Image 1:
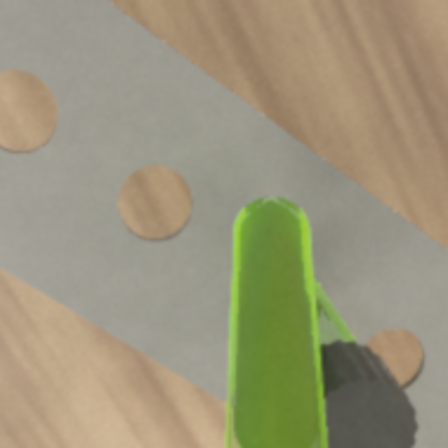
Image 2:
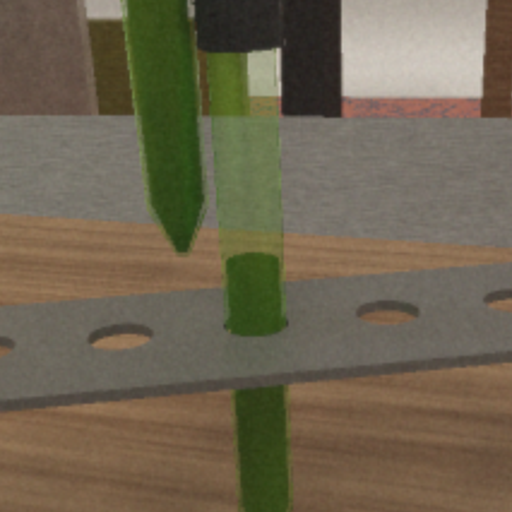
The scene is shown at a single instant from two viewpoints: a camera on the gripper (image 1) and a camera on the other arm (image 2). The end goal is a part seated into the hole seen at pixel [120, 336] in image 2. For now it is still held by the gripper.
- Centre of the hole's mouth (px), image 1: [155, 204]
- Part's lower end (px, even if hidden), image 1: [271, 205]
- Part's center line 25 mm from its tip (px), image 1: [272, 286]
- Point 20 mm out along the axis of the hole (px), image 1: [166, 238]
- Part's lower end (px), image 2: [182, 253]
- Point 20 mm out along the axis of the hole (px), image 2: [105, 218]
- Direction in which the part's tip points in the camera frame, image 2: [0.02, 0.73, 0.68]
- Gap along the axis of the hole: 9.9 mm
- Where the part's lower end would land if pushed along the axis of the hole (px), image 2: [187, 307]
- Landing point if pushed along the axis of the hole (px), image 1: [260, 190]
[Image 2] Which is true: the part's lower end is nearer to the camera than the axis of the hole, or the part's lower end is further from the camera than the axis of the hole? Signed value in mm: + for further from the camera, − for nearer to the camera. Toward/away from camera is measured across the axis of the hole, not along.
+10.2
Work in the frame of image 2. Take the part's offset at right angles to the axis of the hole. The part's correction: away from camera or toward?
Toward the camera.
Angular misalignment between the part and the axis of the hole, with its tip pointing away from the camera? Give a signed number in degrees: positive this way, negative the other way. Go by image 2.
+13
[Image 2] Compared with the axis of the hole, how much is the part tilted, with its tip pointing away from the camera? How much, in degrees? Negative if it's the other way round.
+13
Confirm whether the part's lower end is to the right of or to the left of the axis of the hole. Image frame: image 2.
Right
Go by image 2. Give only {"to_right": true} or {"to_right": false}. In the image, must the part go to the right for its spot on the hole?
{"to_right": false}
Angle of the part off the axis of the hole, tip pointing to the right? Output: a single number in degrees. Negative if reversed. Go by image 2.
+1
